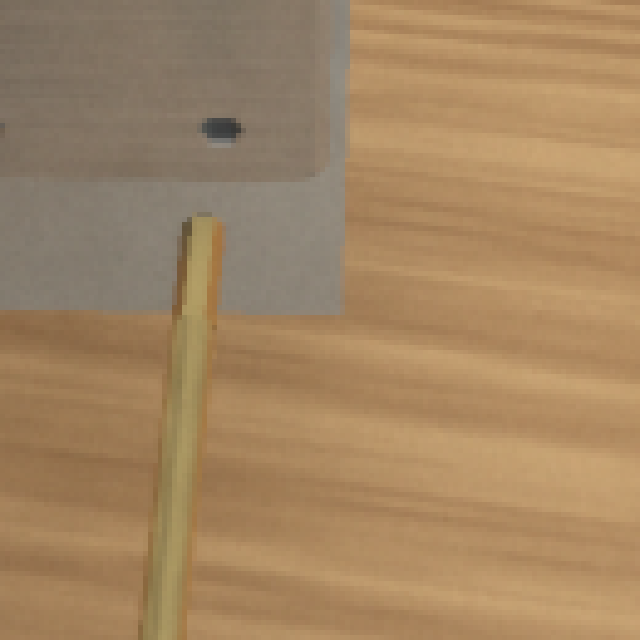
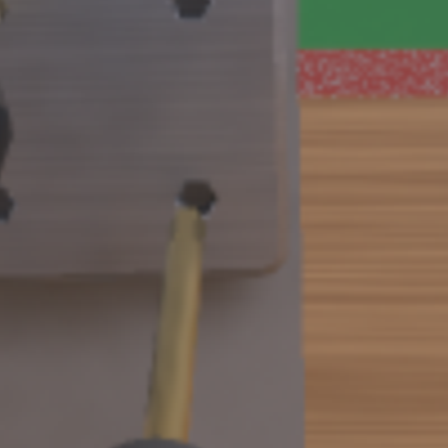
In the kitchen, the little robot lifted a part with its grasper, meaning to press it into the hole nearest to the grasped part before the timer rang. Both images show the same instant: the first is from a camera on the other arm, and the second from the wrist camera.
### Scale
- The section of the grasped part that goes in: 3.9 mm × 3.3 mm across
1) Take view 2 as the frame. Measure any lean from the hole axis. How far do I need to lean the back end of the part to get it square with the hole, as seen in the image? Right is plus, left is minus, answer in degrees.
2°

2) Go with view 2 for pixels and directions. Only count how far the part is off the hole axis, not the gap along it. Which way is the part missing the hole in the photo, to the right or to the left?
It's missing it to the left.

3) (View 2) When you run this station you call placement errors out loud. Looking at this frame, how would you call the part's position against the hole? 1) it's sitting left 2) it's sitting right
1

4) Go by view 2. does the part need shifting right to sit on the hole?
yes

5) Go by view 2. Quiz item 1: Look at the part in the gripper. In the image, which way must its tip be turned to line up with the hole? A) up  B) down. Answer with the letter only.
B

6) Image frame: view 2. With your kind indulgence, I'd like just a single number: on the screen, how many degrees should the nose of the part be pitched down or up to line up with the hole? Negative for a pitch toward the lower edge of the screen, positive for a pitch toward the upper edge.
-6°

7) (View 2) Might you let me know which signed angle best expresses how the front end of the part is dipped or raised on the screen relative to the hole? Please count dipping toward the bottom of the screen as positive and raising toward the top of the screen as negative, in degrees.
-6°
